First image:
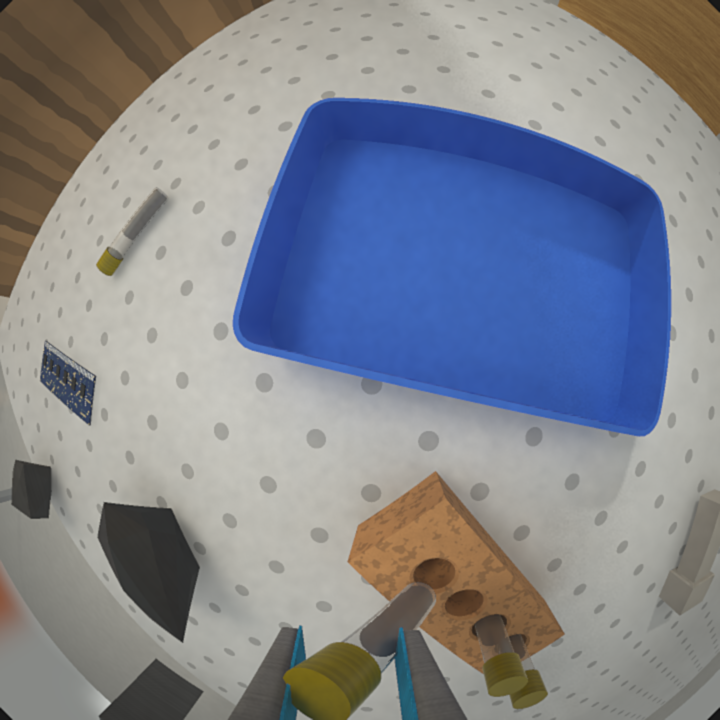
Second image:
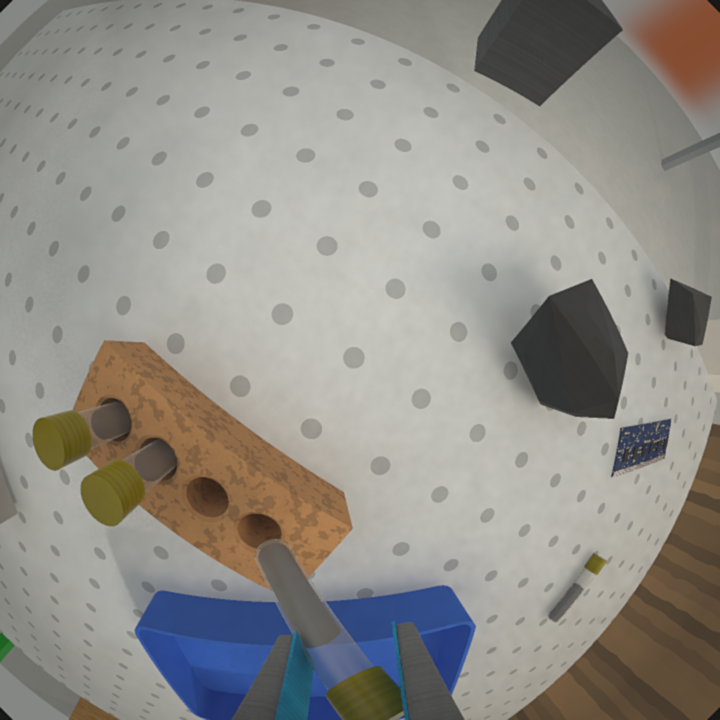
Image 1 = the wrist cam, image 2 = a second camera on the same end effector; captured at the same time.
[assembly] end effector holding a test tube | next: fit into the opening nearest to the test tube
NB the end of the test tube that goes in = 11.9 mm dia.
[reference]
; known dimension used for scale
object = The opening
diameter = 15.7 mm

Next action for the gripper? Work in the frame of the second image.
Swing the test tube's tail end 27° left and 5° closer to the camera, pivoting on its leading end. Move the test tube 0.5 cm left and 0.3 cm farther from the camera. Then push it straight in.
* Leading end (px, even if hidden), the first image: (419, 596)
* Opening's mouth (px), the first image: (434, 576)
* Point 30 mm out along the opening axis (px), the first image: (442, 633)
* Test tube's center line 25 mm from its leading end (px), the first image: (391, 627)
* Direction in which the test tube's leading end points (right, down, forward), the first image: [0.45, 0.32, 0.83]
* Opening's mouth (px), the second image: (258, 534)
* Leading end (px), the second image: (271, 551)
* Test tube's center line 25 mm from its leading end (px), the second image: (306, 613)
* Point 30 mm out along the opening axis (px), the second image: (244, 591)
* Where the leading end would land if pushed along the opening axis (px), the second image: (275, 531)
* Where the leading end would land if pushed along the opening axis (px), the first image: (418, 576)
